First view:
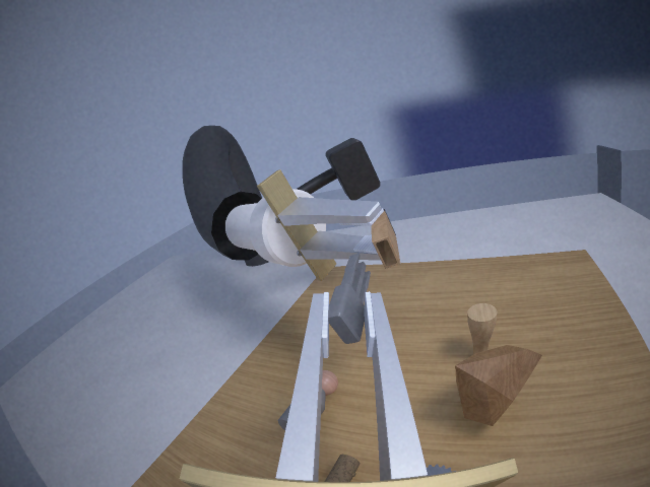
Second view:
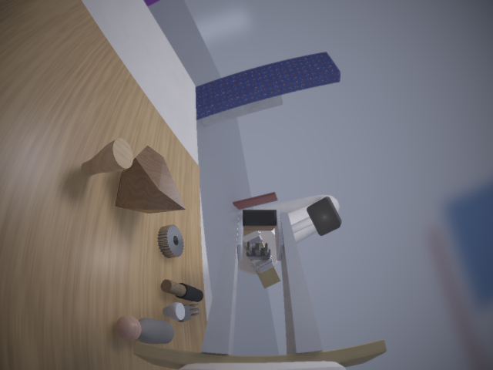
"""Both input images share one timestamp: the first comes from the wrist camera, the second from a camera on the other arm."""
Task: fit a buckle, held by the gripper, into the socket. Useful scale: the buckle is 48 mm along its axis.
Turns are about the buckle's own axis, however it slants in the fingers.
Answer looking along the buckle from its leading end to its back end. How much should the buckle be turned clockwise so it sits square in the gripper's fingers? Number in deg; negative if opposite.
-29
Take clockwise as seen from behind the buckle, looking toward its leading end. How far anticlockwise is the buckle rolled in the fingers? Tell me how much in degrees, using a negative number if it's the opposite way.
29
